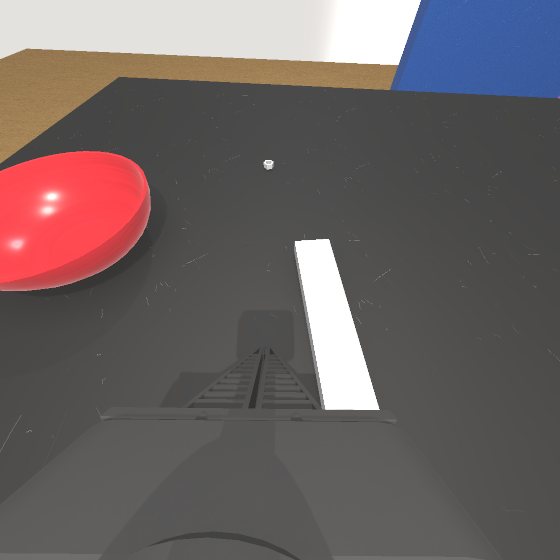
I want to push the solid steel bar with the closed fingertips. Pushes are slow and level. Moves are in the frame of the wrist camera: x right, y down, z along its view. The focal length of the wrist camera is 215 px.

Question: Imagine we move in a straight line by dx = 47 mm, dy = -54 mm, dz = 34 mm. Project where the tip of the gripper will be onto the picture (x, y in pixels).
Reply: (316, 281)

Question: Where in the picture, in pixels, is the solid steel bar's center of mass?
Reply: (332, 336)

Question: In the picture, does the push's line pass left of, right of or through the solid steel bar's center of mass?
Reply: Left of it

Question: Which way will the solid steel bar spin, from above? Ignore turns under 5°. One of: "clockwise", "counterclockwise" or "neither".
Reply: clockwise

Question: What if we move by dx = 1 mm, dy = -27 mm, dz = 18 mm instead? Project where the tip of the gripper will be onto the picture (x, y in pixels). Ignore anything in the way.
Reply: (267, 312)

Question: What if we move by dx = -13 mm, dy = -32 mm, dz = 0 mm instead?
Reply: (248, 309)

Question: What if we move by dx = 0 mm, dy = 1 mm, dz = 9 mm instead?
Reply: (266, 346)
